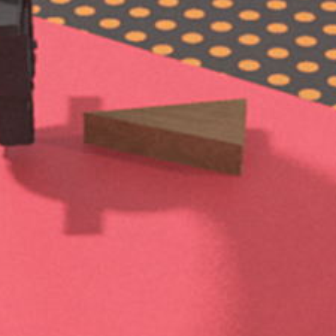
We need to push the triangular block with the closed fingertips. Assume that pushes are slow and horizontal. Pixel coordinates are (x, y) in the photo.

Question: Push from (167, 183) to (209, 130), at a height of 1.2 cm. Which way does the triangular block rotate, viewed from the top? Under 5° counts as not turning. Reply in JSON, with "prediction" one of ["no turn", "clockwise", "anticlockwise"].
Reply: {"prediction": "anticlockwise"}
